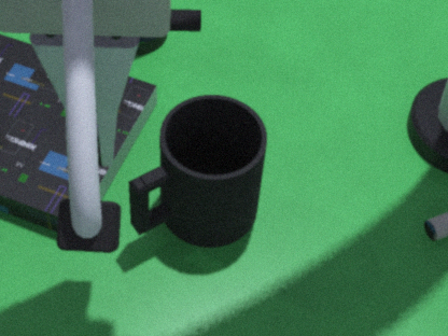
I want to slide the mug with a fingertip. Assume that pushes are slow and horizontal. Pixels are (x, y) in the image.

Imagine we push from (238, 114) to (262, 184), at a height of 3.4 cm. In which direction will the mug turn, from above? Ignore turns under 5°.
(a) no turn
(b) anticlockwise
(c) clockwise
c
